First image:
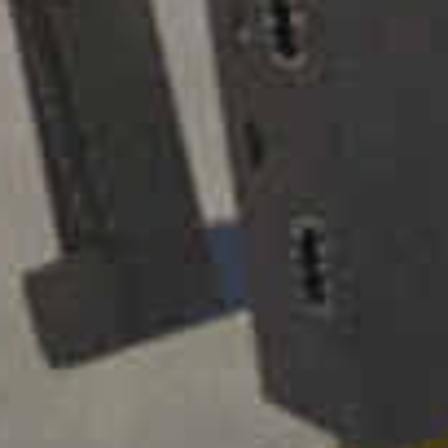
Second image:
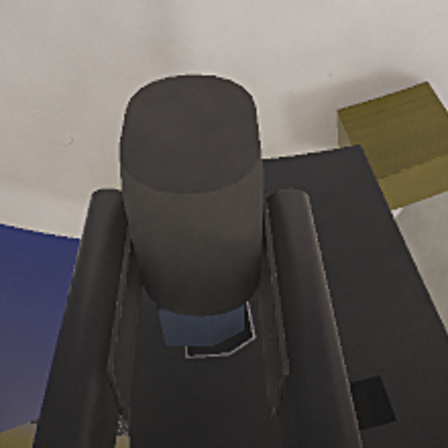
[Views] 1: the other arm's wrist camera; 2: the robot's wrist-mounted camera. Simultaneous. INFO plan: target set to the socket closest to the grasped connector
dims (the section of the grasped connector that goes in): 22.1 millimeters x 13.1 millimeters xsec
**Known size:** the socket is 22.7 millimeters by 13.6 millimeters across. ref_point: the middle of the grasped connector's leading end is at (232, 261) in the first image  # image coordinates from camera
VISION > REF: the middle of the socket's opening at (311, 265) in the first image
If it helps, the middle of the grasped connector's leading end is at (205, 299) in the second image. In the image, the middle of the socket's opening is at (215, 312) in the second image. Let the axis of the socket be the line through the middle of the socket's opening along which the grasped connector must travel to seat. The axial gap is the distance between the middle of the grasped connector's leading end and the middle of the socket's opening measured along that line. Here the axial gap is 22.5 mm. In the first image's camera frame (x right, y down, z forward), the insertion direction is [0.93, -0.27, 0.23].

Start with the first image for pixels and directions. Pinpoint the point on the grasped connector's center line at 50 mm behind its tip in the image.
(43, 321)
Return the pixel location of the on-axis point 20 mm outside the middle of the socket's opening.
(240, 283)
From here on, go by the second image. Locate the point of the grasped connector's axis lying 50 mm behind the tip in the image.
(190, 134)
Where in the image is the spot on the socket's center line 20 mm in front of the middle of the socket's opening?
(217, 276)
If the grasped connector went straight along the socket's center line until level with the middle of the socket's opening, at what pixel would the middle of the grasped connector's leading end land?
(204, 336)
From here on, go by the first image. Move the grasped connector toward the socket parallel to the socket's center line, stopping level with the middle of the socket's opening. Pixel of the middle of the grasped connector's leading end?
(313, 241)
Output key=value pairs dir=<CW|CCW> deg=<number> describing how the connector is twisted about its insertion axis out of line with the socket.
dir=CW deg=6
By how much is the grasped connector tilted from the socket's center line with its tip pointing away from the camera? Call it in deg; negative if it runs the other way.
2
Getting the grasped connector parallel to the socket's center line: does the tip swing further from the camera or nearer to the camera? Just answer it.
Nearer
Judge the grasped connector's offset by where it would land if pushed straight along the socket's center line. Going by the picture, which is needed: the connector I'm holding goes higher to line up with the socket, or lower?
lower
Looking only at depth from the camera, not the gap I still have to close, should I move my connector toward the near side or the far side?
Toward the far side.
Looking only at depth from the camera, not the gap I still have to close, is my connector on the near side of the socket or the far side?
It's on the near side.
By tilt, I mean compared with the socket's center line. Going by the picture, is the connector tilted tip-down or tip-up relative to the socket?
tip-up
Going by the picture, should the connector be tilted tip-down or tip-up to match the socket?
tip-down
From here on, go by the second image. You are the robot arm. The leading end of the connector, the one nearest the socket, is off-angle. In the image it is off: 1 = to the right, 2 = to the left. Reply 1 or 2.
1
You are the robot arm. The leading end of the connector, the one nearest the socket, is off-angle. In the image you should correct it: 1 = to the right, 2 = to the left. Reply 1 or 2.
2
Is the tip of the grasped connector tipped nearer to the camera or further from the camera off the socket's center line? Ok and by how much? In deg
Nearer, 3°
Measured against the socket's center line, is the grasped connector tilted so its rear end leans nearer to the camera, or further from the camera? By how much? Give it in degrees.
Further, 3°
